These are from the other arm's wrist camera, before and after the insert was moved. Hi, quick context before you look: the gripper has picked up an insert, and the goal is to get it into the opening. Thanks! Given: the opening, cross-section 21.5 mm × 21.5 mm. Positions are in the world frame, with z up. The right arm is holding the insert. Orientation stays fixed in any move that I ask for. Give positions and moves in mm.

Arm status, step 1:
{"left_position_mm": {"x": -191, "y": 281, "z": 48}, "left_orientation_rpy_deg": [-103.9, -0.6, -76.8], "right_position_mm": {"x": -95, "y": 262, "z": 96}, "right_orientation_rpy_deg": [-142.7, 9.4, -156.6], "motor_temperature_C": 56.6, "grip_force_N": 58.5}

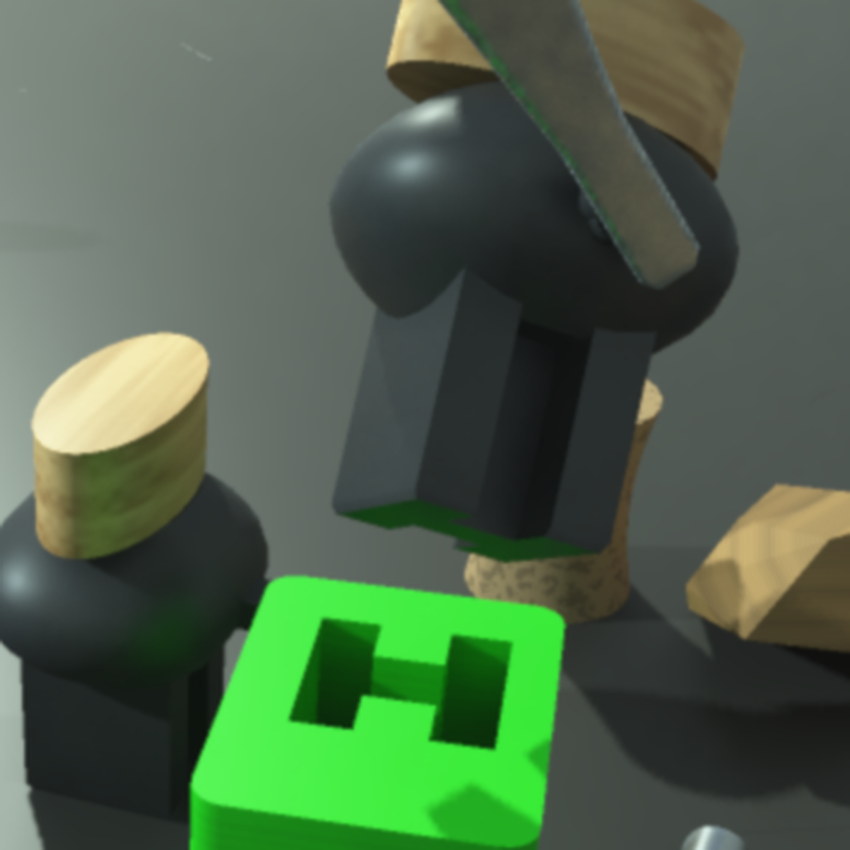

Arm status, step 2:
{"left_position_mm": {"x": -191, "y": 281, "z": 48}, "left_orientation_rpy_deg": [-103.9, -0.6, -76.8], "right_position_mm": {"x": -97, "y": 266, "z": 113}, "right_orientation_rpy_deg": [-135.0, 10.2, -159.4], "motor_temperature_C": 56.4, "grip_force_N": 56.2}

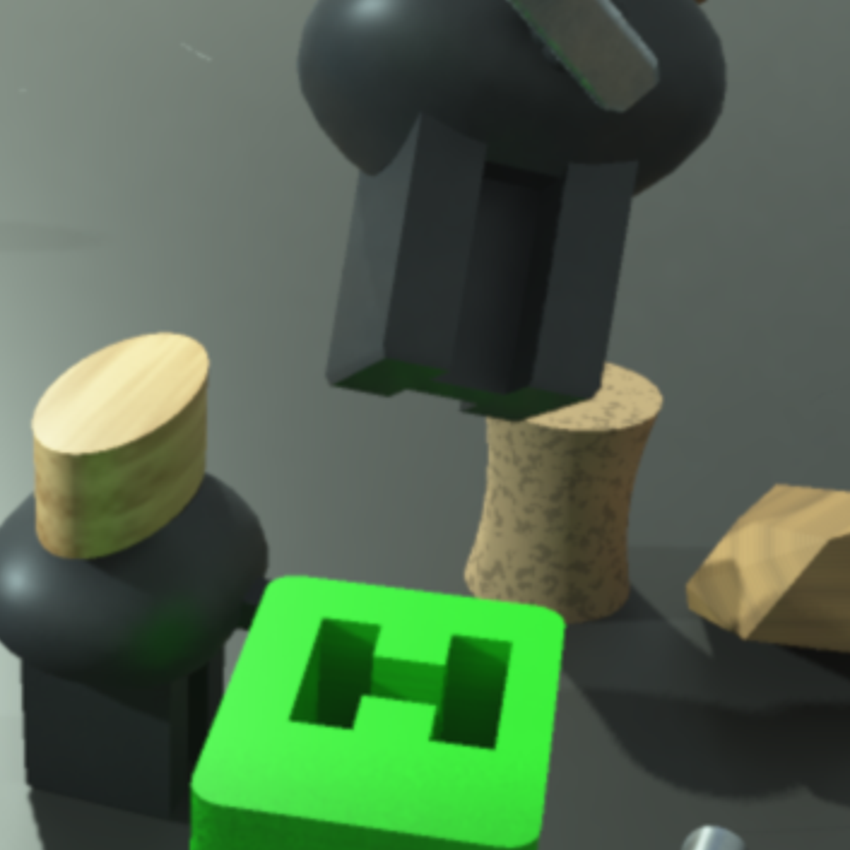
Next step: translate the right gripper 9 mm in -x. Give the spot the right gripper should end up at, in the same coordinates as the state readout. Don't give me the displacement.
{"x": -106, "y": 266, "z": 113}
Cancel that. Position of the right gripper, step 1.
{"x": -95, "y": 262, "z": 96}
